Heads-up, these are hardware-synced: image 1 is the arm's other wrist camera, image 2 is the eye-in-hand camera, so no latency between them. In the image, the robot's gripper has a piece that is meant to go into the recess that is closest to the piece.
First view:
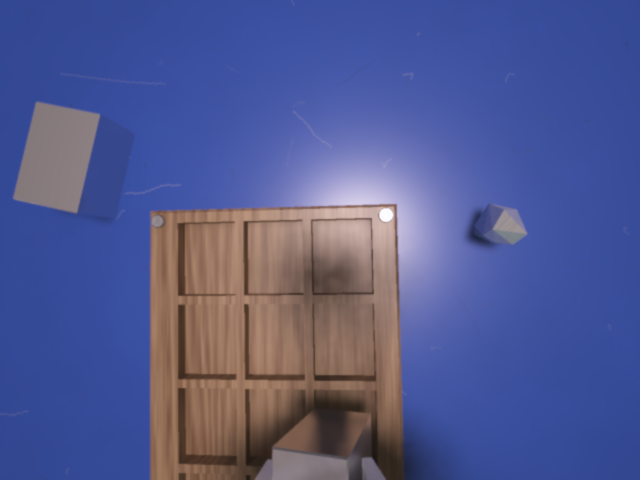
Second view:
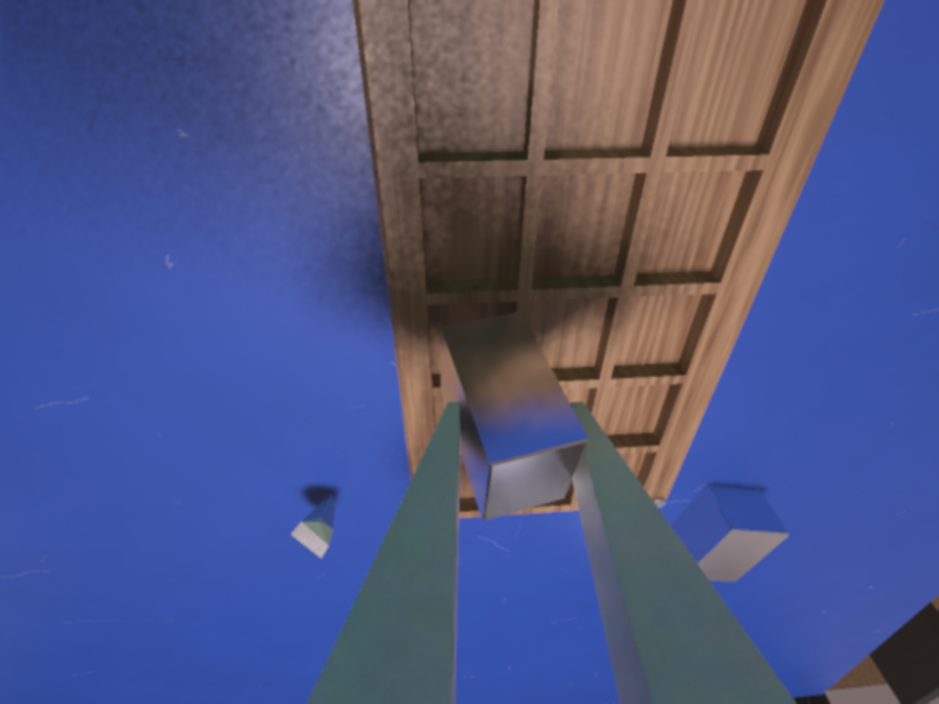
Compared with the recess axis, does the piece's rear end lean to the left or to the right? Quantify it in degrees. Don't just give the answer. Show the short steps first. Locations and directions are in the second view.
Leading end at x=478, y=353
30 mm back along its center line: x=511, y=432
If it were straight, that would be at x=488, y=424
The difference has a component of 21.8 px to the right
At about 3.68 px/mm, that's 21.8 / 3.68 = 5.9 mm
Its rear end leans asin(5.9 / 30) = 11° that way, so its leading end points to the left
=> right, 11°
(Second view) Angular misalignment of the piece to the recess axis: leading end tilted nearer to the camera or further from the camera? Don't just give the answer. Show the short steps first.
If it were straight, the piece would be seen about 40° from end-on
It's seen about 52° from end-on
Its rear end leans 52 - 40 = 12° further from the camera, so its leading end points nearer to the camera
=> nearer
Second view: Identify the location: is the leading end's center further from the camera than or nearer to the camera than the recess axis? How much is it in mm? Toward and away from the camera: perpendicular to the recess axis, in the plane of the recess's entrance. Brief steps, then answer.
The second view: leading end at x=478, y=353, recess at x=472, y=347
The first view: leading end at x=342, y=450, recess at x=345, y=429
Let g be the gap along the axis, d the offset away from the second view's camera, and s the offset to the right in the second view
s ≈ 1.8 mm
In the second view it looks 2.2 mm out along the axis: 0.62 g + 0.78 d - 0.01 s = 2.2
In the first view it looks 7.9 mm out along the axis: 0.46 g - 0.88 d + 0.12 s = 7.9
Solving: g = 8.8 mm, d = -4.1 mm
=> nearer, 4.1 mm
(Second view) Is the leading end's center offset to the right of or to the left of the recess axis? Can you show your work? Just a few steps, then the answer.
Leading end at x=478, y=353, recess at x=472, y=347
Gap along the axis ≈ 8.8 mm
Pushed straight in, it lands at x=476, y=337
Its miss has a component of 5.4 px to the right
Scale that way ≈ 3.02 px/mm
Offset = 5.4 / 3.02 = 1.8 mm
=> right
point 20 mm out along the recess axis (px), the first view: x=345, y=456
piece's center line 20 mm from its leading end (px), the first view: x=330, y=471
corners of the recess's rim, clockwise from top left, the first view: x=313, y=389, x=376, y=390, x=378, y=470, x=315, y=468
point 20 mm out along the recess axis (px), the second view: x=477, y=388
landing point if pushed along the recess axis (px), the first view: x=343, y=438
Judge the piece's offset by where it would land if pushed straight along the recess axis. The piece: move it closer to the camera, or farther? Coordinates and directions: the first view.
Closer
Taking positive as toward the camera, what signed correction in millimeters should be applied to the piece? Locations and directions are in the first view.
+4.3 mm
